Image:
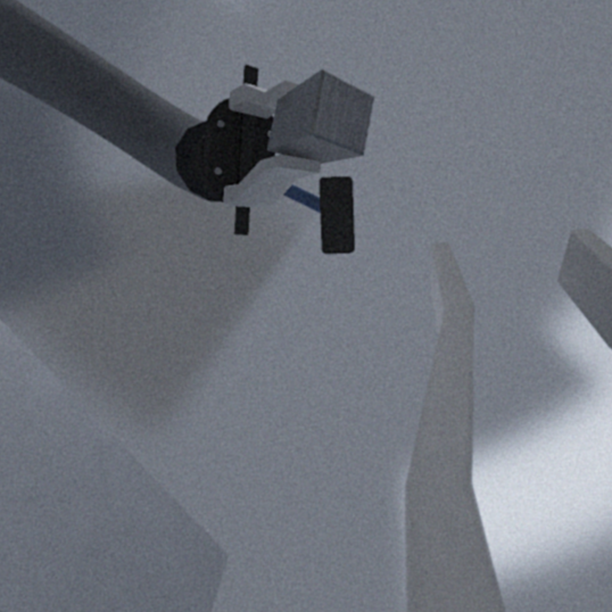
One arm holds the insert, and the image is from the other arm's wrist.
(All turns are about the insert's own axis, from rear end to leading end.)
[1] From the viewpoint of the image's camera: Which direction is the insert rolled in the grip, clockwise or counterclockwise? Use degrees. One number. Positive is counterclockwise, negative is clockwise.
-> -7.9

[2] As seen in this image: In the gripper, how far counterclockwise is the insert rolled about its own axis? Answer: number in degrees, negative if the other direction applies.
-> -7.9

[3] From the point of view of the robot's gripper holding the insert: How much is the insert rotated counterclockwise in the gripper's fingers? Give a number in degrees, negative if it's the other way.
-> 7.9

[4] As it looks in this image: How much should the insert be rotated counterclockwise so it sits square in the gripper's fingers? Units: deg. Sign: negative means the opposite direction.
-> 7.9
